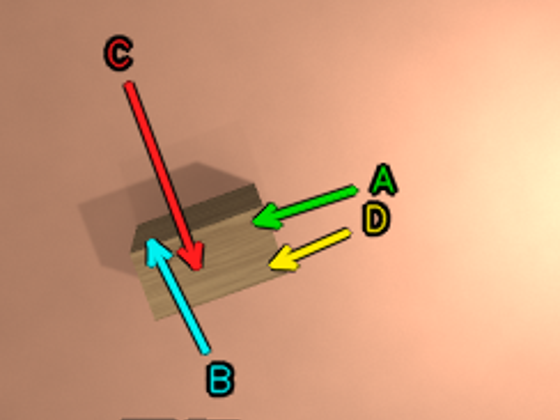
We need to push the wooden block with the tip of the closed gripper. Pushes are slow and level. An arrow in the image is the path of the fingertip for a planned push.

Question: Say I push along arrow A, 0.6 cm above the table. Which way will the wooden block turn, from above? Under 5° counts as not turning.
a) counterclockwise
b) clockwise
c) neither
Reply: c
